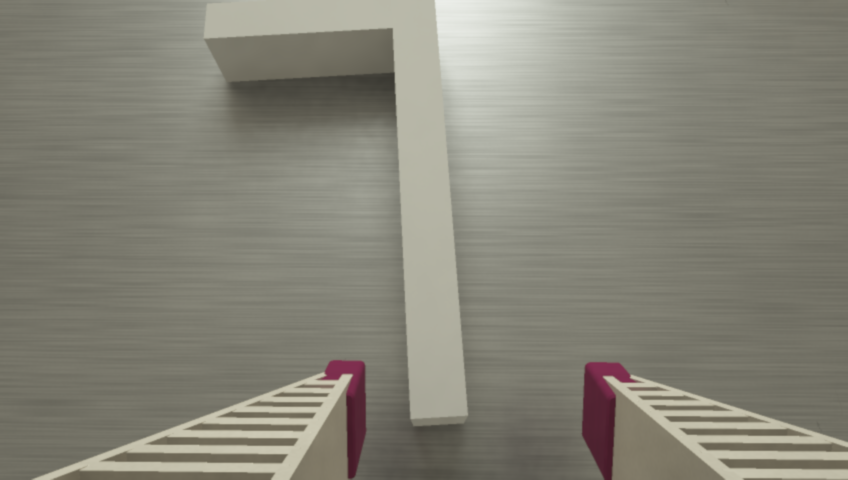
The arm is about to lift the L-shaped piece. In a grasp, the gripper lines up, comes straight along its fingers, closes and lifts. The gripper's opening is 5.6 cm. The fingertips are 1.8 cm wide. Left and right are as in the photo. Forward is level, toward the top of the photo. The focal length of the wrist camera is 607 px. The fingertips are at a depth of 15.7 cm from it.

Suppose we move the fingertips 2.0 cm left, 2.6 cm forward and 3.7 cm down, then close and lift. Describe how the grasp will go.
It's held firmly, and lifts cleanly.

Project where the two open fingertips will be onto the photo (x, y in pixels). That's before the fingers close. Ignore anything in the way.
(320, 330) and (489, 331)

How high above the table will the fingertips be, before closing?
0.8 cm

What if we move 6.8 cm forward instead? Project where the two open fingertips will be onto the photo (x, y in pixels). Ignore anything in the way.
(374, 166) and (561, 167)

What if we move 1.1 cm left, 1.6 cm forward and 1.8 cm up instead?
(316, 320) and (547, 321)
